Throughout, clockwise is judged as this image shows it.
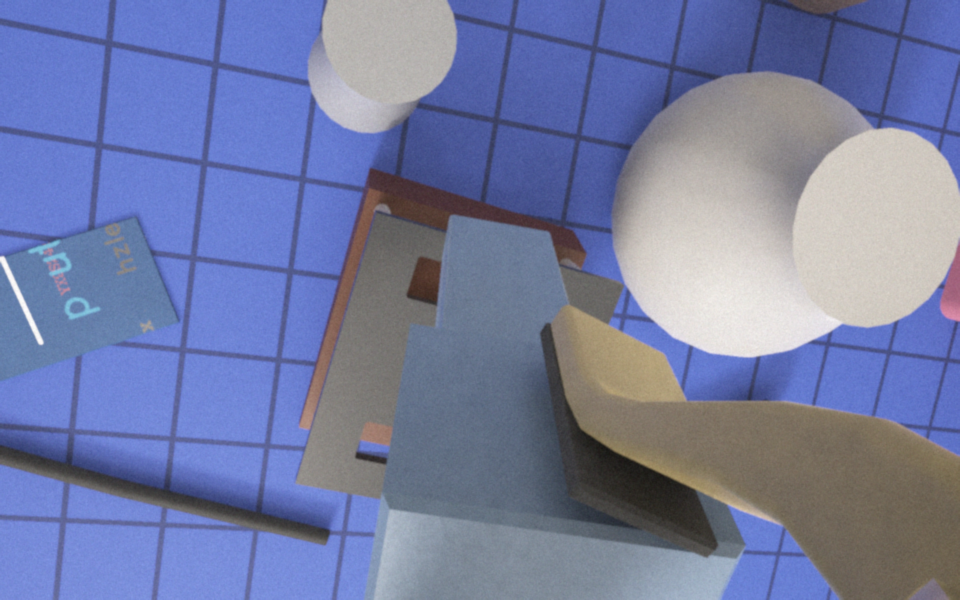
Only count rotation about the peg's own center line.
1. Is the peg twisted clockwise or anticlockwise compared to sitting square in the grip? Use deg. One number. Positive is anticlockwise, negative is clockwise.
18
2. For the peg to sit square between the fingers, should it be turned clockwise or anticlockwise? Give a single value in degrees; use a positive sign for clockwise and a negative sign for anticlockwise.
18
